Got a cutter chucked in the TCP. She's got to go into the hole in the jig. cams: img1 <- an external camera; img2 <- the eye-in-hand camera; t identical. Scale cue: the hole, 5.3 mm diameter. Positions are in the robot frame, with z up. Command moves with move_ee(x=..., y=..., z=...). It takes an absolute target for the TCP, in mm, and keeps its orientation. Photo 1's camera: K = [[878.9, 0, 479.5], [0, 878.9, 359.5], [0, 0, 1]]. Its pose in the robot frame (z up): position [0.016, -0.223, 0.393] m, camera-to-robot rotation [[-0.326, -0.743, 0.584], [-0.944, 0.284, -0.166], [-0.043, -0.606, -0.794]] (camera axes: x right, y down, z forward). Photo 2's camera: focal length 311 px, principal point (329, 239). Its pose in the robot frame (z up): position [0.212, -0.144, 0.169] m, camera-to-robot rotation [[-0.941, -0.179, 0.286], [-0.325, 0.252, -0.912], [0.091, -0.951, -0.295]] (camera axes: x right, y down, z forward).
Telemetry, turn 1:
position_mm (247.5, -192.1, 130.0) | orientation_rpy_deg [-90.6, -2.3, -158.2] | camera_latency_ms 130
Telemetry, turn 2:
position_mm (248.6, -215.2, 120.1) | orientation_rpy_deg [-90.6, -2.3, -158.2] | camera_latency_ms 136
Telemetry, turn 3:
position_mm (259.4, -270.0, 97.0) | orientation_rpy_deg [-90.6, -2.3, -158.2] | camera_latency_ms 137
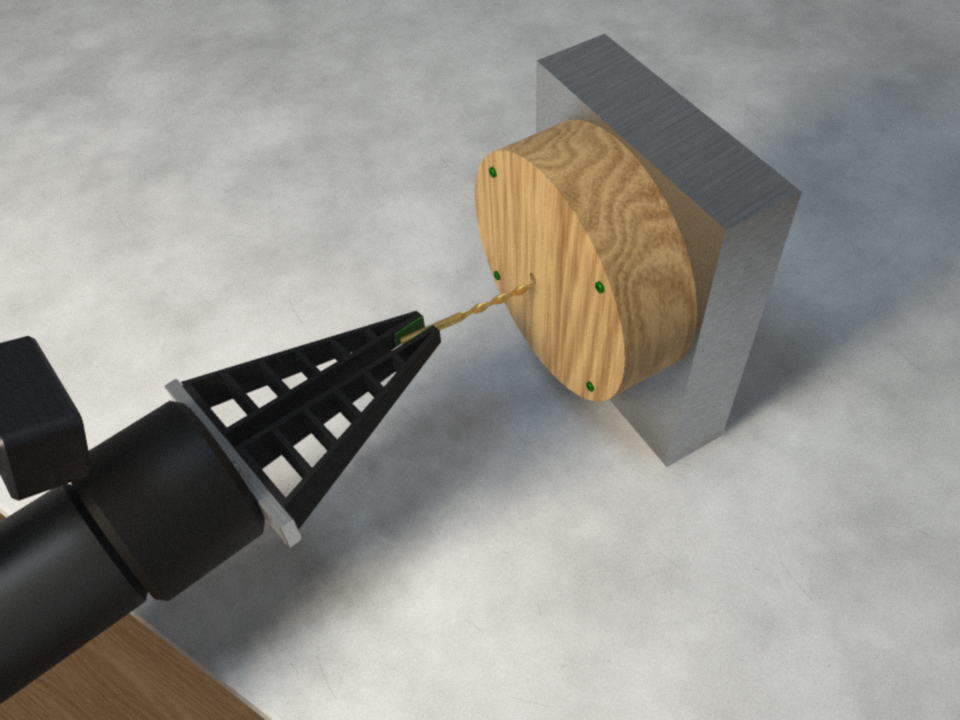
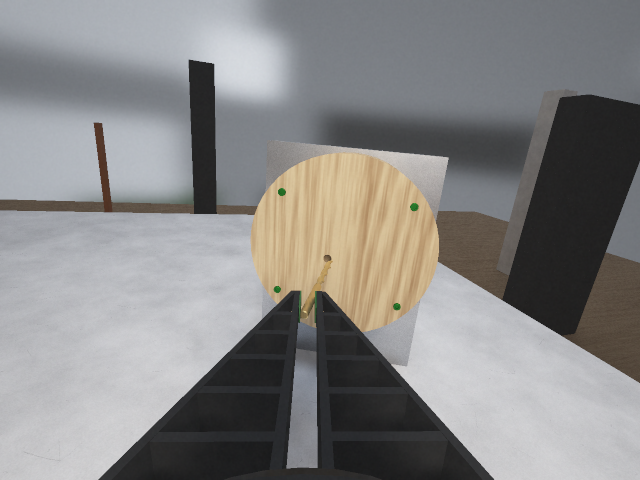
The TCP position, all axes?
(259.4, -270.0, 97.0)
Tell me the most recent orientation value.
[-90.6, -2.3, -158.2]
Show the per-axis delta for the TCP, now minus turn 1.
(11.9, -77.9, -33.0)
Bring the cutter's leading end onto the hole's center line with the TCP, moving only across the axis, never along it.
move_ee(x=261.4, y=-269.6, z=98.5)
